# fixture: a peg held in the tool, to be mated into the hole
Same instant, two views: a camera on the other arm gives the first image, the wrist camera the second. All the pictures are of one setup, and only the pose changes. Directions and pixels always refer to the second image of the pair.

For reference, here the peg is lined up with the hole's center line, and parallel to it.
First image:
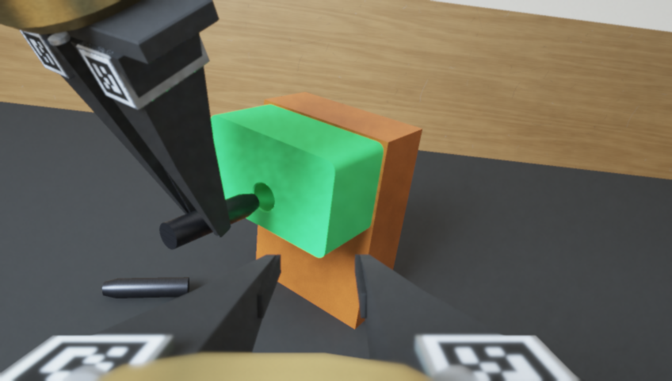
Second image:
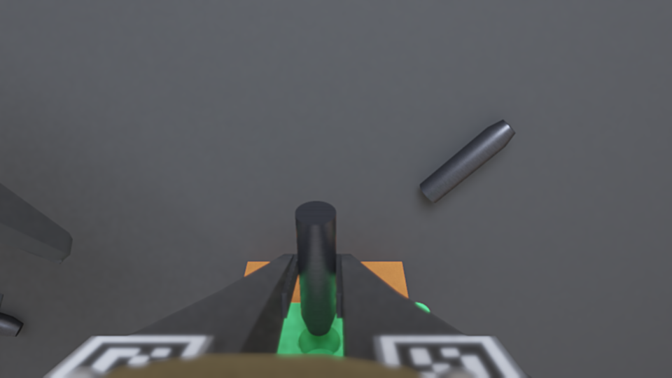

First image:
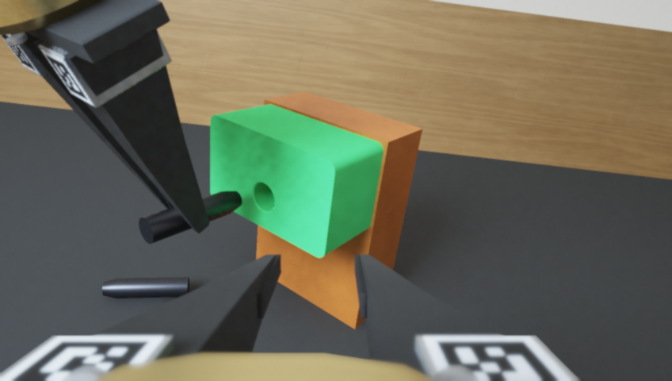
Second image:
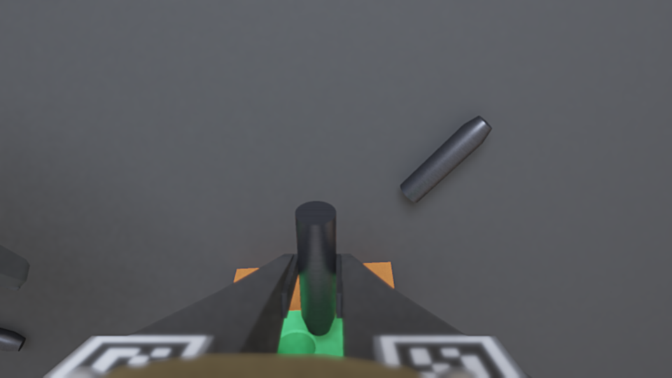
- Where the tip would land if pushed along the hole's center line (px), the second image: [321, 343]

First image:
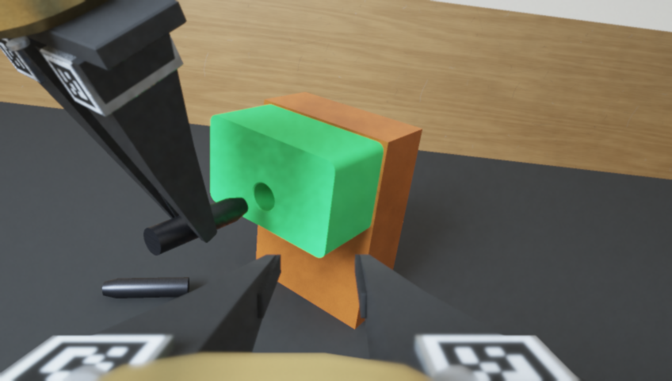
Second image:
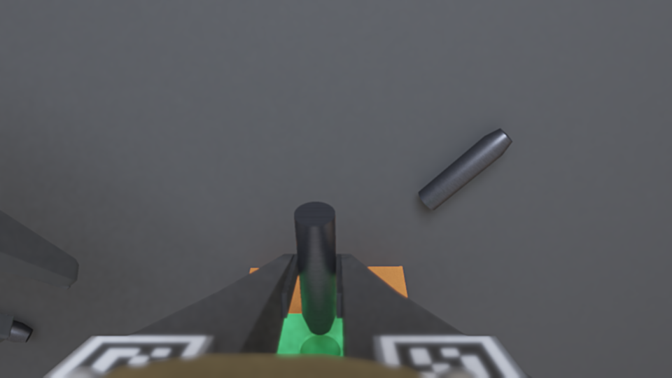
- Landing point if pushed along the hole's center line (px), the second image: [321, 350]

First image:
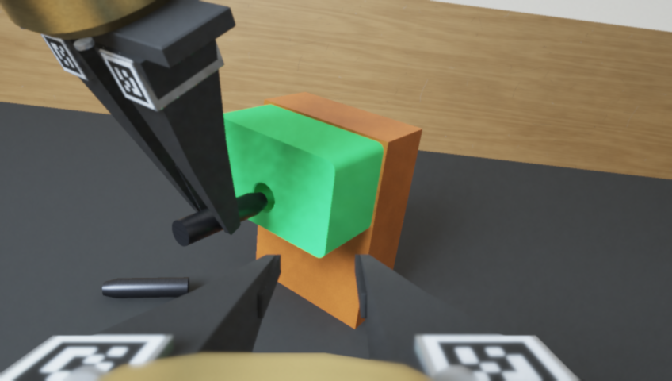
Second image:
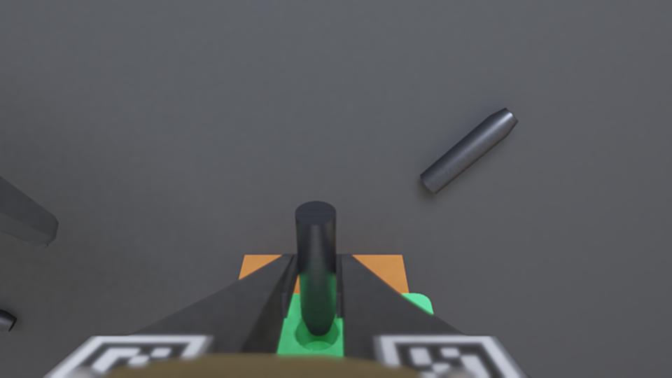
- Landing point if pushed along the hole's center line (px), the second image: [318, 326]
